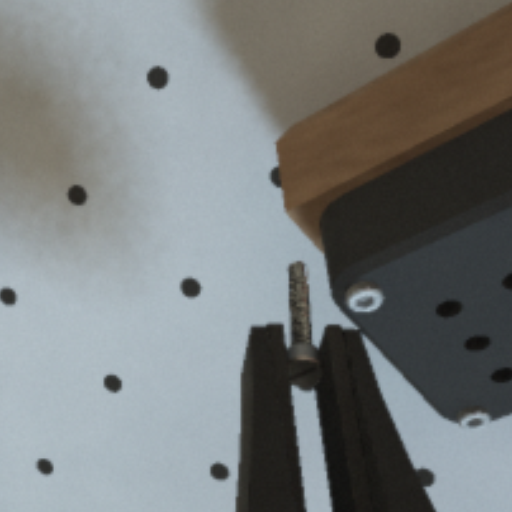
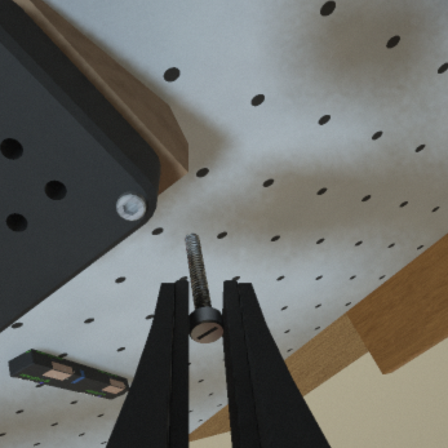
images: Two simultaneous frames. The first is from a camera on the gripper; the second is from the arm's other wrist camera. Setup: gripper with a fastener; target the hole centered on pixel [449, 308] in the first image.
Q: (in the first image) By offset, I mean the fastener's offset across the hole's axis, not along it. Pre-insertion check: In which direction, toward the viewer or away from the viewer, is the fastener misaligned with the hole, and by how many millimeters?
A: Toward the viewer, 18 mm
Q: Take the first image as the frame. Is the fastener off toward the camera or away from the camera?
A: toward the camera
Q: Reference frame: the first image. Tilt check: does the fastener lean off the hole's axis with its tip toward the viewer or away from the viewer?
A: away
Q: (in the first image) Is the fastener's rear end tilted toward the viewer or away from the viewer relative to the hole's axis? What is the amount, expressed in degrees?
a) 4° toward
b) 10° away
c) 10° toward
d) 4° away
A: c
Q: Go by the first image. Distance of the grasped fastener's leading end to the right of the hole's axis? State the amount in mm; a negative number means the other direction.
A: -21
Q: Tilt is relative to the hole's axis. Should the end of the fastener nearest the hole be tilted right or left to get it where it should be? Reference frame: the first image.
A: left
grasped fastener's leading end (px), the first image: [297, 268]
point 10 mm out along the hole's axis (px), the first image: [462, 358]
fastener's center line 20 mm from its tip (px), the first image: [302, 358]
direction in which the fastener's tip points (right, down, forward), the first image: [0.12, -0.63, 0.76]
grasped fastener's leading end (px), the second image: [192, 238]
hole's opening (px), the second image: [55, 190]
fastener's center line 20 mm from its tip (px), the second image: [204, 318]
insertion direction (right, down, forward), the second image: [0.00, -0.44, 0.90]
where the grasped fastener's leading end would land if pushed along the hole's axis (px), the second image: [192, 234]
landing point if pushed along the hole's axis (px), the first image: [296, 261]
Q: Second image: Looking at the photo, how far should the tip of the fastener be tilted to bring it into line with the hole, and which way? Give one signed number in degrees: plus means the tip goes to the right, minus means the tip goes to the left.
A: 8°
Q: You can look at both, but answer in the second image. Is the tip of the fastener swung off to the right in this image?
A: No.
